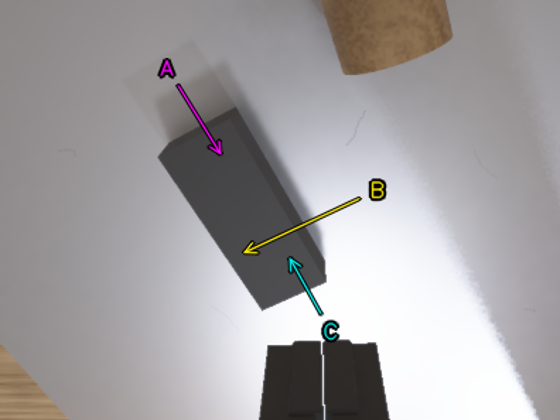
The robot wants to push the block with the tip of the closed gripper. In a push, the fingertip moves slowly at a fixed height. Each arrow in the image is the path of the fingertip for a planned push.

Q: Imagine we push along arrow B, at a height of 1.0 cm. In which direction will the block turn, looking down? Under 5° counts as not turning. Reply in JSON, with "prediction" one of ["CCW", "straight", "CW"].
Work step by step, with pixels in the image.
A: The push goes from [359, 198] to [244, 252].
In the image, it goes mostly left.
The center of mass is at [249, 214].
The push's line passes below the center of mass.
Pushing left, below the center of mass, turns it clockwise.
Answer: {"prediction": "CW"}
